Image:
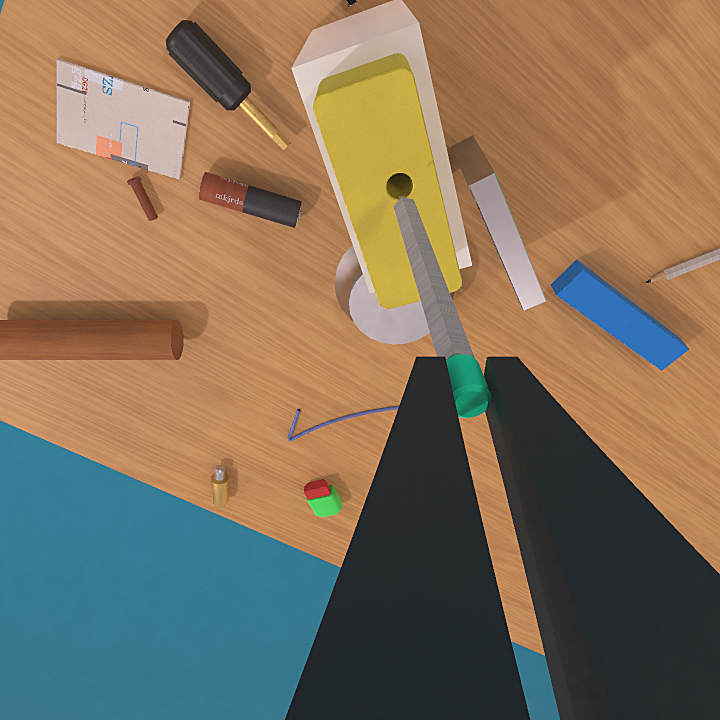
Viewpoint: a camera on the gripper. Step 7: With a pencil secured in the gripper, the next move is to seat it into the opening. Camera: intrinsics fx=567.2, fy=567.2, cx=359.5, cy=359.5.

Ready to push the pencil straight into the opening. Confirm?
Not yet. Tilt the pencil's back end 3.3° to the left, pivoting on its leading end. Then guide it straight in.
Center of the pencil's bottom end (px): (400, 195)
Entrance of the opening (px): (399, 186)
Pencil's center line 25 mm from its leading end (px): (409, 220)
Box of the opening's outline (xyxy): [386, 173, 412, 199]
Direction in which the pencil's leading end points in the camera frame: [-0.05, -0.57, 0.82]
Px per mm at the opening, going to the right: 2.6
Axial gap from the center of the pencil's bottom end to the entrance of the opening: 10.2 mm
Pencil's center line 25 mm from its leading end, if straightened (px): (405, 222)
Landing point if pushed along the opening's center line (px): (399, 186)
